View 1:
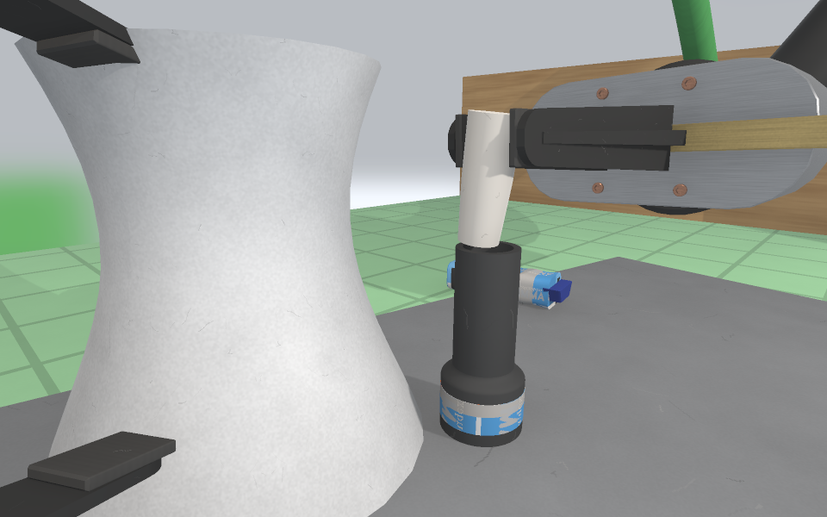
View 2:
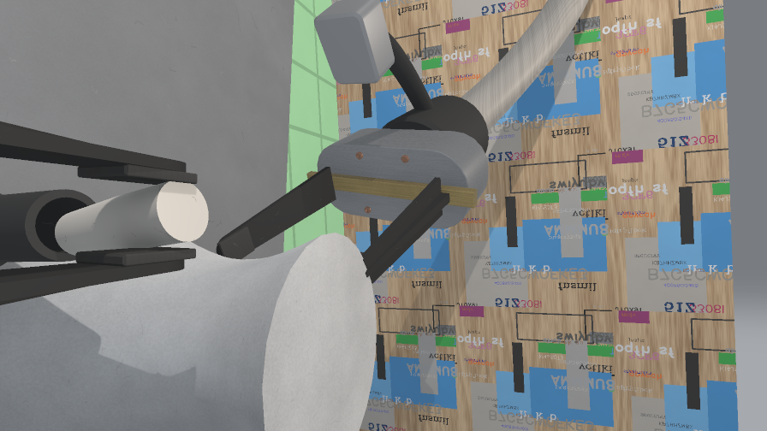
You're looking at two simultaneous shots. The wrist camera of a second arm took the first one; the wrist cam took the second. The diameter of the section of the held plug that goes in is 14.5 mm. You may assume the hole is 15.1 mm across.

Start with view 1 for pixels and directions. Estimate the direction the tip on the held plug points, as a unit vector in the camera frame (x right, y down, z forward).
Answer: [-0.09, 0.94, 0.33]

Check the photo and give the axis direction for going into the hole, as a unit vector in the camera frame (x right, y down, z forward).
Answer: [-0.01, 0.97, 0.25]

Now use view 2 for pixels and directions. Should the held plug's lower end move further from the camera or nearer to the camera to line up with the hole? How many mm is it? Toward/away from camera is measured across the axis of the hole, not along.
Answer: Nearer, 1.9 mm

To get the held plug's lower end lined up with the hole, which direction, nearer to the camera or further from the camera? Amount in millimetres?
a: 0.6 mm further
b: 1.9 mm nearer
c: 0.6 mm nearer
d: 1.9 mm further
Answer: b

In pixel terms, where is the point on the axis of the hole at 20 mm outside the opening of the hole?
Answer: [122, 222]

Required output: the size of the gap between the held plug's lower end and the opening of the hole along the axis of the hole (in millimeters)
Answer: 1.7 mm

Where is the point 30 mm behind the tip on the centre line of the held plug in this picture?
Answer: [163, 215]

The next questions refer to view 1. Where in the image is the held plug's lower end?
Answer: [478, 241]

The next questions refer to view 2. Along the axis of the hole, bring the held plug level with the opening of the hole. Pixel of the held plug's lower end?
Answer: [75, 233]

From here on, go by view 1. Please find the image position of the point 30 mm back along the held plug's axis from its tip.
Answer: [492, 137]

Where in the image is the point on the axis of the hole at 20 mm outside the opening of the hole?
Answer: [491, 178]

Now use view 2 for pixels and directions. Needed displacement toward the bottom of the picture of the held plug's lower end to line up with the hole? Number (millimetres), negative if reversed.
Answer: -2.4

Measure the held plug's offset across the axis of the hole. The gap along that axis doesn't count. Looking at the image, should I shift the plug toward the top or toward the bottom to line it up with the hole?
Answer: Shift it toward the top of the image.

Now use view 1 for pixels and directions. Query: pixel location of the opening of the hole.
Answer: [488, 246]

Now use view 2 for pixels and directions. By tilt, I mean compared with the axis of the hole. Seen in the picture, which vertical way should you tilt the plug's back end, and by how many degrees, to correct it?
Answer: Down, 7°

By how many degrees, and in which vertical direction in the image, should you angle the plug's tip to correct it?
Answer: 7° up

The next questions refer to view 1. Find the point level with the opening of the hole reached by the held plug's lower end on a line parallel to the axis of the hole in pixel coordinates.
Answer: [478, 246]

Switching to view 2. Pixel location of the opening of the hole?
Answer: [67, 225]

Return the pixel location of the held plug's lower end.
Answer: [80, 233]
